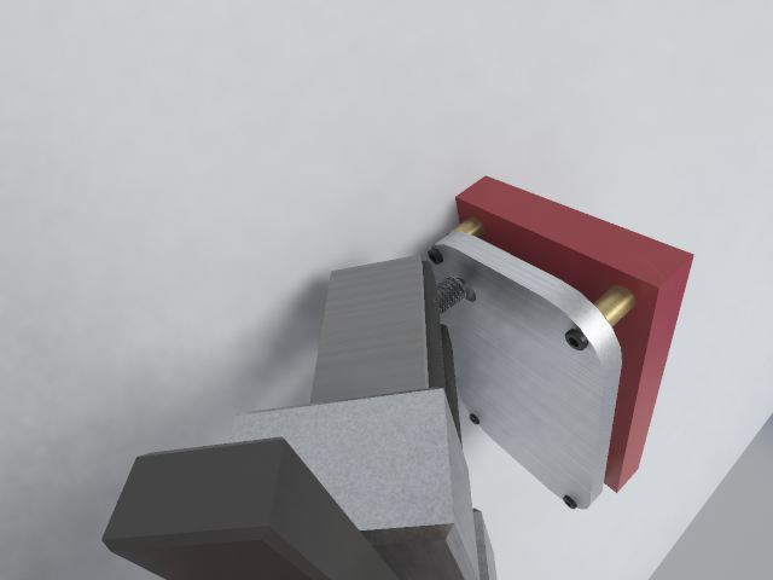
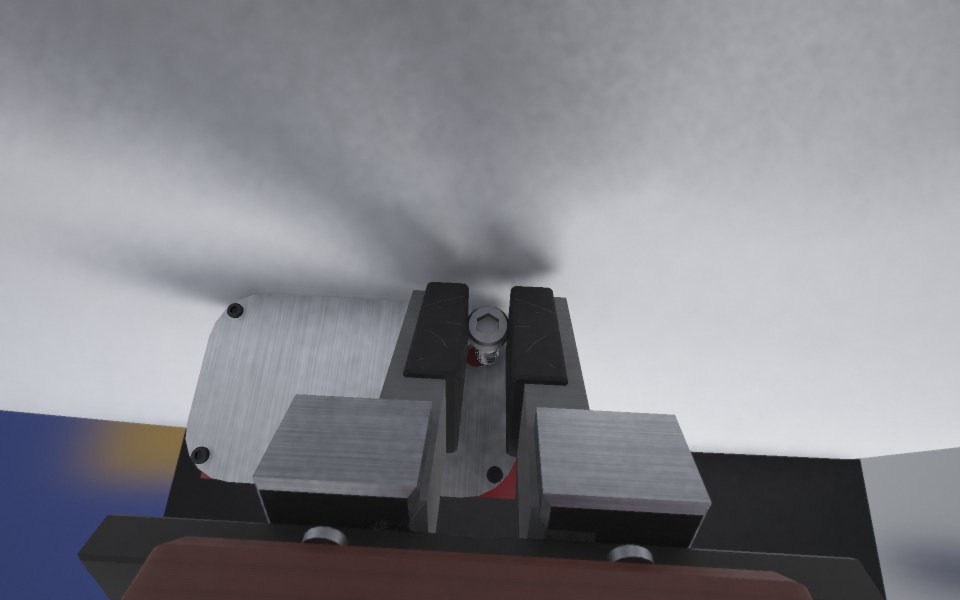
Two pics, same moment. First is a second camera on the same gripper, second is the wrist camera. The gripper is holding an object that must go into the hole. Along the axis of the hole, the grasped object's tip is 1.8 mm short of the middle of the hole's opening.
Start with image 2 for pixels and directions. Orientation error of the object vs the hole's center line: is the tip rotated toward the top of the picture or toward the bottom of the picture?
down
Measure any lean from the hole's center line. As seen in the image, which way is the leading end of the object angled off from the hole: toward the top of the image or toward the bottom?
bottom
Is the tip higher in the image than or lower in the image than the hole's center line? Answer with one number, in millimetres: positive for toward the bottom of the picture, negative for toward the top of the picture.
0.3
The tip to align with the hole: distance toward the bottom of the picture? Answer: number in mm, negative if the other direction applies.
-0.3
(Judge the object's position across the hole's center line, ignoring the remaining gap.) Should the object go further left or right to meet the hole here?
left
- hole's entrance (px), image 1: (465, 290)
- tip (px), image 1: (457, 286)
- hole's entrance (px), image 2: (476, 354)
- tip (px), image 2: (487, 354)
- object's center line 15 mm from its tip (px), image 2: (487, 335)
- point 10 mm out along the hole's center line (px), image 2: (475, 345)
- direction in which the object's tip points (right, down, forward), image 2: [0.01, 0.39, 0.92]
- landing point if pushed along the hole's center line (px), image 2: (486, 355)
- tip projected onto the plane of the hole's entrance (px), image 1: (464, 281)
